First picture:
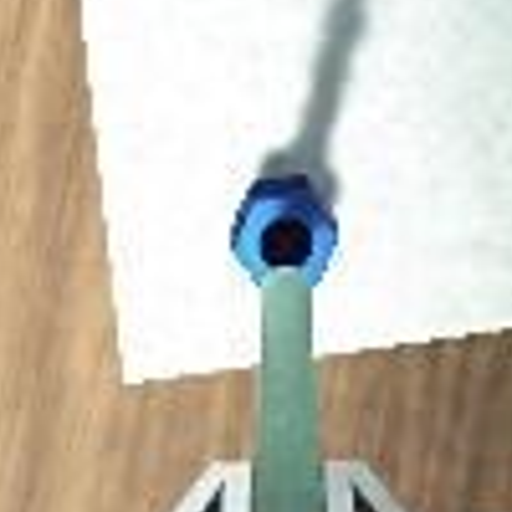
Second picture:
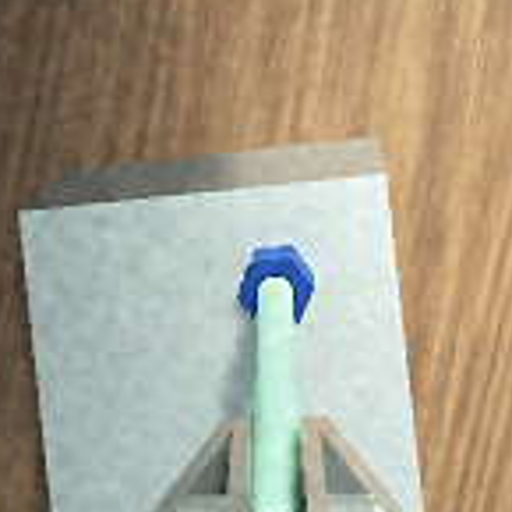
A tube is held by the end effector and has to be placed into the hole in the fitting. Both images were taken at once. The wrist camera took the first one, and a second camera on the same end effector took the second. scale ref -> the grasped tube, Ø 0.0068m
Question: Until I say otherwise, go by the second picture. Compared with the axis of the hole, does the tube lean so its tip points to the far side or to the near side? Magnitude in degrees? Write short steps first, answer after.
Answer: If it were straight, the tube would be seen about 20° from end-on
It's seen about 20° from end-on
Its tail end leans 20 - 20 = 0°
=> 0°

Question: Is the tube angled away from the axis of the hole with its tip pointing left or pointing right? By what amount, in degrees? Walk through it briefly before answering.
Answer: Tip at (275, 294)
50 mm back along its center line: (276, 414)
If it were straight, that would be at (257, 411)
The difference has a component of 18.9 px right
At about 6.67 px/mm, that's 18.9 / 6.67 = 2.8 mm
Its tail end leans asin(2.8 / 50) = 3° that way, so its tip points left
=> 3° left

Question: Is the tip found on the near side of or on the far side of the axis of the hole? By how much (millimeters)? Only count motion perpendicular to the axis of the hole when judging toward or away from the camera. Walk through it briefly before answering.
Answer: The second picture: tip at (275, 294), hole at (275, 294)
The first picture: tip at (286, 291), hole at (285, 244)
Let g be the gap along the axis, d the offset away from the second picture's camera, and s the offset to the right in the second picture
s ≈ 0.0 mm
In the second picture it looks 0.1 mm out along the axis: 0.33 g + 0.94 d = 0.1
In the first picture it looks 5.8 mm out along the axis: 0.33 g - 0.9 d - 0.3 s = 5.8
Solving: g = 9.1 mm, d = -3.1 mm
=> 3.1 mm to the near side
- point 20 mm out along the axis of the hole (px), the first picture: (294, 298)
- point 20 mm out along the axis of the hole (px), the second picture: (269, 332)
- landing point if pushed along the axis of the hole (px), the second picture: (277, 278)
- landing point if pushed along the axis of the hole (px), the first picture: (282, 267)
